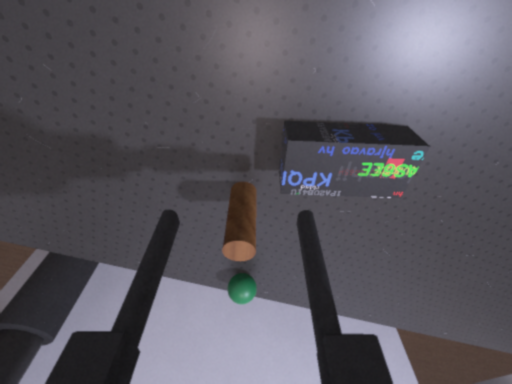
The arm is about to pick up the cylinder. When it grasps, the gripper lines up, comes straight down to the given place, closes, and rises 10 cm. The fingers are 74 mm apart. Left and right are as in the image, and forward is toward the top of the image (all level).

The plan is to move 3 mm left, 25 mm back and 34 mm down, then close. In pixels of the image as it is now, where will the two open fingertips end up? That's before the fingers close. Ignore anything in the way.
(191, 208) and (284, 209)

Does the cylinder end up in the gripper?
Yes
